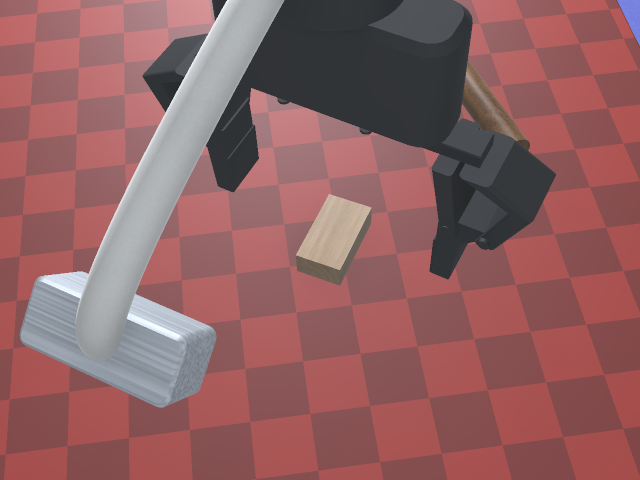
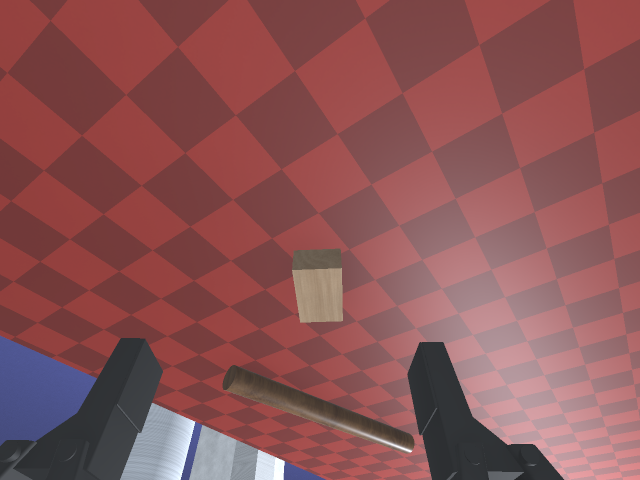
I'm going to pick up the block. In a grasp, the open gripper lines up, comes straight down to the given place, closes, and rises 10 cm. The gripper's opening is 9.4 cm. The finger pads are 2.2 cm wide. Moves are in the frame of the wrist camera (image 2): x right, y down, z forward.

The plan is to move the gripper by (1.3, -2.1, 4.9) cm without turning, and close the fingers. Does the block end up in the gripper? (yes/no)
yes

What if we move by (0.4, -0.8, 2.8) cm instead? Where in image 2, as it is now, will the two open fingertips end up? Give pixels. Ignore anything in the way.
(193, 315) and (404, 318)

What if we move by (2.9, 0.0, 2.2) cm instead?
(247, 338) and (467, 341)
